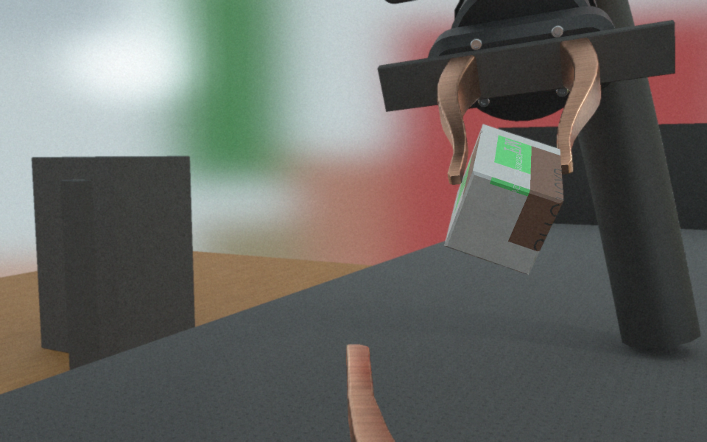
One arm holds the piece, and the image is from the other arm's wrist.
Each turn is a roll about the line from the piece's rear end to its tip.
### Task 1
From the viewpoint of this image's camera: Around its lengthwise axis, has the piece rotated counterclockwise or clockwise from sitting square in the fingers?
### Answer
Clockwise
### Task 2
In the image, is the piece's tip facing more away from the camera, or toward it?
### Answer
Toward
